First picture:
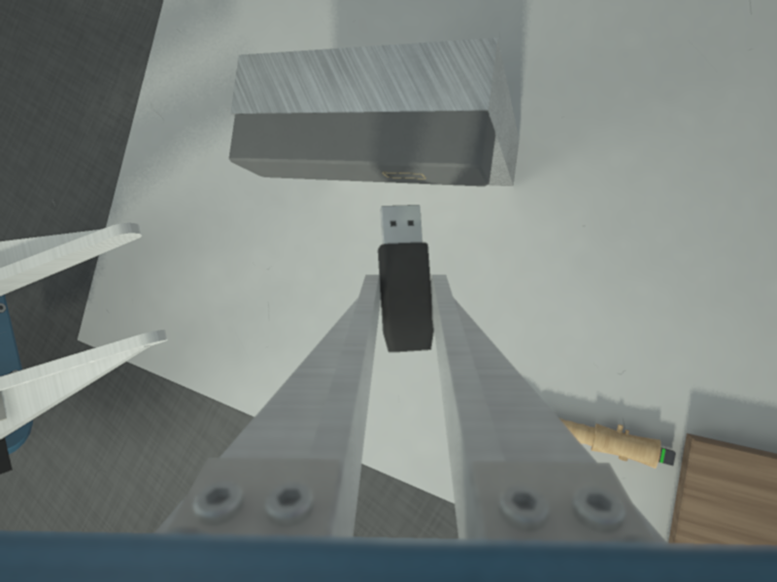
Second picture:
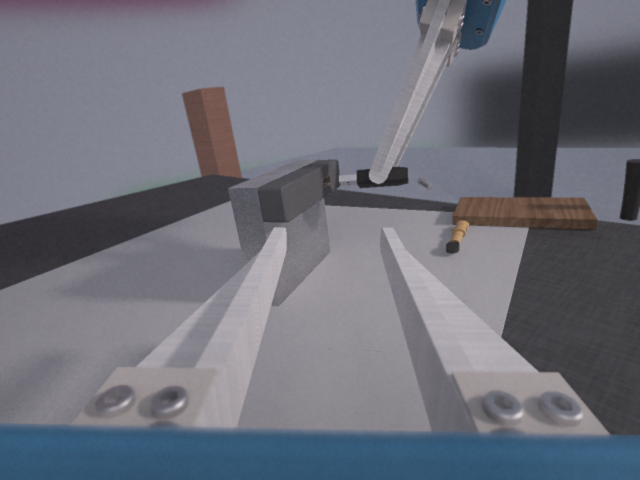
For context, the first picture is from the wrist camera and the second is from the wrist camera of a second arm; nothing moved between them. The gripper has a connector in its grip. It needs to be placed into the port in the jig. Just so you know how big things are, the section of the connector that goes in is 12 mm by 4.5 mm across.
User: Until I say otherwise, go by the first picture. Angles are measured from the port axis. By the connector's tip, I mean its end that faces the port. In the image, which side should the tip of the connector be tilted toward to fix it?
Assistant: Right
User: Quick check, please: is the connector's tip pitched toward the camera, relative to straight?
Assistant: No
